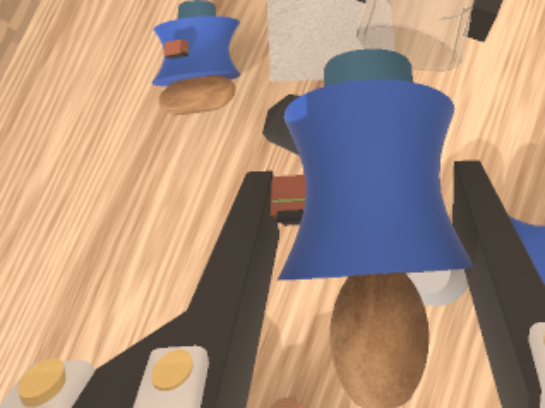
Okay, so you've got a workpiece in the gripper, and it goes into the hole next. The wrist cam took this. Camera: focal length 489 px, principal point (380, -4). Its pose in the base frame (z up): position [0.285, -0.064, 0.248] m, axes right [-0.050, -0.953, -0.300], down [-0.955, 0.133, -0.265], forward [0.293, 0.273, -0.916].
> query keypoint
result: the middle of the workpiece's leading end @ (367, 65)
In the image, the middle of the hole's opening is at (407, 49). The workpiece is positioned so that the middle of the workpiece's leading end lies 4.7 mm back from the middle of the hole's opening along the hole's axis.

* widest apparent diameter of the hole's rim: 93 px
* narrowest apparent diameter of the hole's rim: 33 px
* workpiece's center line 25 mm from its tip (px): (372, 177)
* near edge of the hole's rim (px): (414, 32)
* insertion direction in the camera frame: [0.27, -0.86, 0.44]
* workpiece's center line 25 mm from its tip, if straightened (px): (334, 173)
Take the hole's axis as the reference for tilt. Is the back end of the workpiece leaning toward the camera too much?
Yes
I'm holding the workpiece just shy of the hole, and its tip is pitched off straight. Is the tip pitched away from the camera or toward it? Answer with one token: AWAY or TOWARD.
AWAY
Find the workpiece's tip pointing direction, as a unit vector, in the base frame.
[0.98, 0.07, -0.21]
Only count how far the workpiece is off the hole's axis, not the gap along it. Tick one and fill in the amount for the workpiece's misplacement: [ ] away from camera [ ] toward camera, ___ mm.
Away from camera, 5.1 mm
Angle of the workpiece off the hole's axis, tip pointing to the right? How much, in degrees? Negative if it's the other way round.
-18
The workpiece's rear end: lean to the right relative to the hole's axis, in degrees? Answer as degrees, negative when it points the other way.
18
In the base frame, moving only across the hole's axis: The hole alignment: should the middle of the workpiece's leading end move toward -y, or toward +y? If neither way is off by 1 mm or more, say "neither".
-y
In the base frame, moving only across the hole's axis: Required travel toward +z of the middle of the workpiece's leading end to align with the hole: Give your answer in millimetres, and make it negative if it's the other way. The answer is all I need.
2.2
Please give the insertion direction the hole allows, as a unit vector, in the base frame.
[0.93, -0.25, -0.26]
